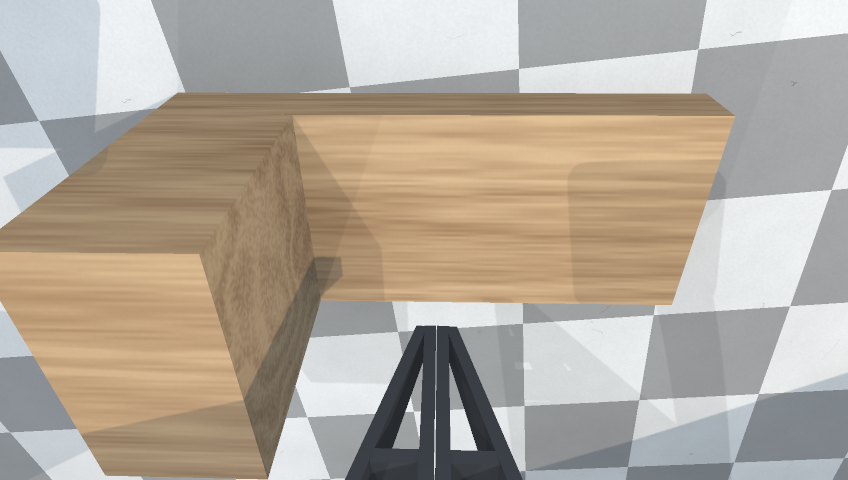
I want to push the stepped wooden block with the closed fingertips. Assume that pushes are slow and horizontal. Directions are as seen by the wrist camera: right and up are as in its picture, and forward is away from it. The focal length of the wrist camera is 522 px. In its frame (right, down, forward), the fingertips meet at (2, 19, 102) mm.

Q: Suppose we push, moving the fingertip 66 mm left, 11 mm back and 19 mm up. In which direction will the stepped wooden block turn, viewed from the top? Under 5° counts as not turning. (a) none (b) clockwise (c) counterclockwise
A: c

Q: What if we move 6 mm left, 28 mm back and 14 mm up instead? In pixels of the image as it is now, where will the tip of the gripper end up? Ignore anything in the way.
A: (396, 277)

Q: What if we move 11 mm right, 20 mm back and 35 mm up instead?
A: (509, 137)

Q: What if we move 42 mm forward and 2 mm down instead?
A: (432, 315)
